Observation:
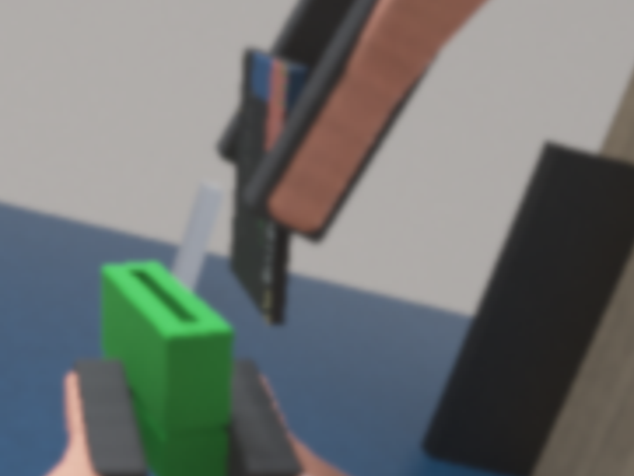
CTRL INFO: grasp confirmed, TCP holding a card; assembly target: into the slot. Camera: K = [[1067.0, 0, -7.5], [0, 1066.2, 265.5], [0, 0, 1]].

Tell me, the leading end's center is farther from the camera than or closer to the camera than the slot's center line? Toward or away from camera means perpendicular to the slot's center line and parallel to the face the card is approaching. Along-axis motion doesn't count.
Closer
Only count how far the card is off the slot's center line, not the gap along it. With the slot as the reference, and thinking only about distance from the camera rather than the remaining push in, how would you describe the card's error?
Closer to the camera than the target
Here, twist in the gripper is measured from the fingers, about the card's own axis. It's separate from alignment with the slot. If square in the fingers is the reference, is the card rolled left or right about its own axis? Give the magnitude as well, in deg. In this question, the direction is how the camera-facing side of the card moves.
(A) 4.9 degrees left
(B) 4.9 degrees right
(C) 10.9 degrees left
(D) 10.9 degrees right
B
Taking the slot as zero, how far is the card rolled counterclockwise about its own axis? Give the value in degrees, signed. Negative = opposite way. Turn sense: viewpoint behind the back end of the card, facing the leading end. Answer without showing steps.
-10.6
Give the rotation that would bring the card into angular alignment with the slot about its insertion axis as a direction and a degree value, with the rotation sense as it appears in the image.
anticlockwise 10.6 deg
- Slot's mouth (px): (161, 294)
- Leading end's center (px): (254, 295)
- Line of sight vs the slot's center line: 71.5 degrees
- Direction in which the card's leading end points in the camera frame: [0.00, 0.96, 0.29]
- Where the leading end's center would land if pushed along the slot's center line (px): (253, 312)
